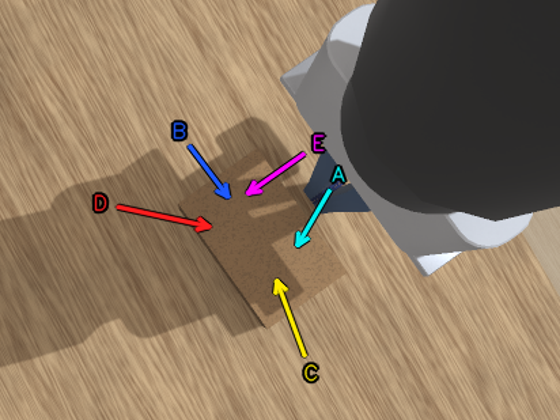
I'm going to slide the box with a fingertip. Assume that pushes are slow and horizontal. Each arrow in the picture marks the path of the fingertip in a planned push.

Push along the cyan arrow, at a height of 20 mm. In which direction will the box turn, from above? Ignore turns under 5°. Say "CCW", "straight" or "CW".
CW

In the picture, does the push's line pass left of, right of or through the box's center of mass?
Right of it

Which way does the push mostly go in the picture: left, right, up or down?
down

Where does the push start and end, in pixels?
From (329, 190) to (297, 245)
